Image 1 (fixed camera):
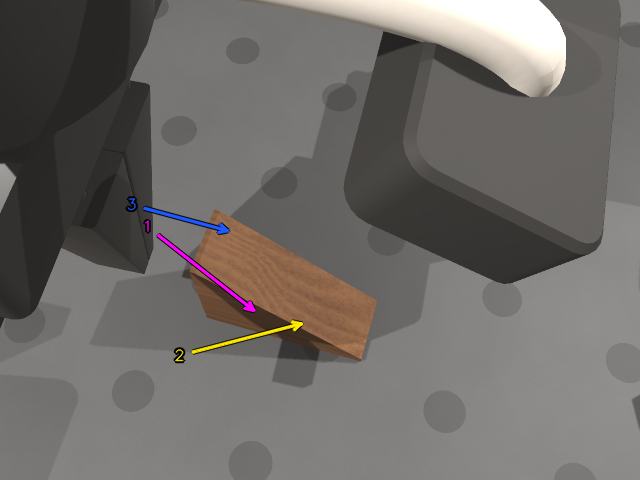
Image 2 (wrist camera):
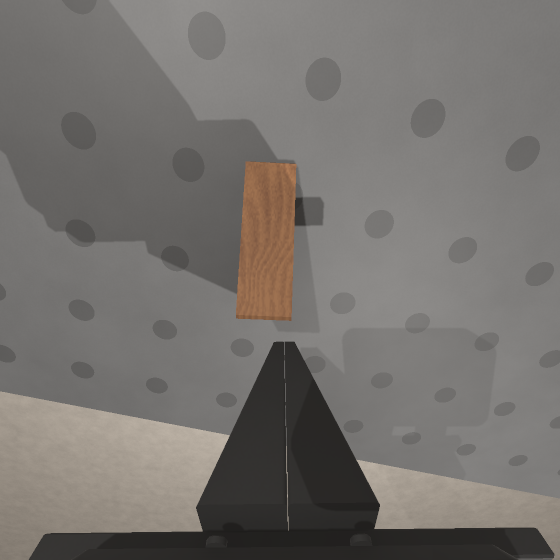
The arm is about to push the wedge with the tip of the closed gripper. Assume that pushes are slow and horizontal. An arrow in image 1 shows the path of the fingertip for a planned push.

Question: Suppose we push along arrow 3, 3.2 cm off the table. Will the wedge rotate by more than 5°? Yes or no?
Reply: Yes
